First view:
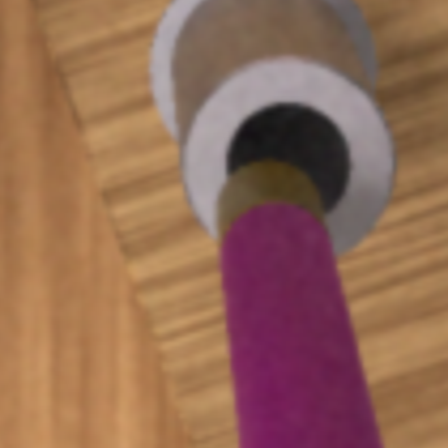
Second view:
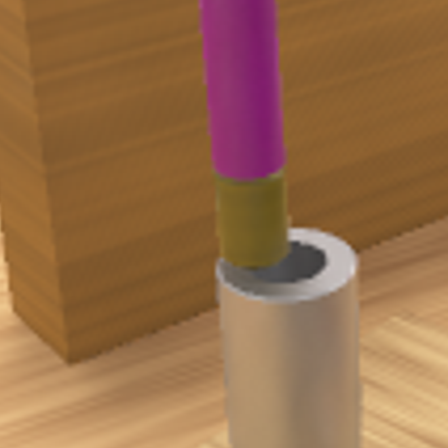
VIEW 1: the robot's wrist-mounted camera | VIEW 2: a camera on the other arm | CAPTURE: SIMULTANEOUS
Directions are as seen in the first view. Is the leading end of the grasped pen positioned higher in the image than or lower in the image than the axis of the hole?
Lower

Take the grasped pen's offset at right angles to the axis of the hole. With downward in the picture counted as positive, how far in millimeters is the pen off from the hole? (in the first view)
+3.5 mm

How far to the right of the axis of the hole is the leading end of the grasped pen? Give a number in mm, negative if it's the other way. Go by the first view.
-1.7

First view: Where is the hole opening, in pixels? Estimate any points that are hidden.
(288,164)

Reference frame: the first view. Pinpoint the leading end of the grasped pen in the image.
(268,210)

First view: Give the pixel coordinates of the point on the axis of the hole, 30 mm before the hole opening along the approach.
(315,269)

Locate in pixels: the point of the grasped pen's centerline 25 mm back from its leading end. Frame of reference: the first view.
(285,304)

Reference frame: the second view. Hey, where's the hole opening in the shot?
(287,262)

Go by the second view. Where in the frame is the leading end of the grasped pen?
(255,255)

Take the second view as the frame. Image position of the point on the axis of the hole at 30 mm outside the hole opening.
(276,52)

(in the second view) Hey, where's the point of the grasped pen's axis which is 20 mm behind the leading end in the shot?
(245,117)

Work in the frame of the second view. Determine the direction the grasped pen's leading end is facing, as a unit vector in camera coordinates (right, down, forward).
[-0.05, 0.88, 0.47]

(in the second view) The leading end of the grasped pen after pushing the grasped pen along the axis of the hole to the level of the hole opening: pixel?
(256,263)

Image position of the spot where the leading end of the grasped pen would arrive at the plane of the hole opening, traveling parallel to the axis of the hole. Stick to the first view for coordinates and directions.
(267,207)
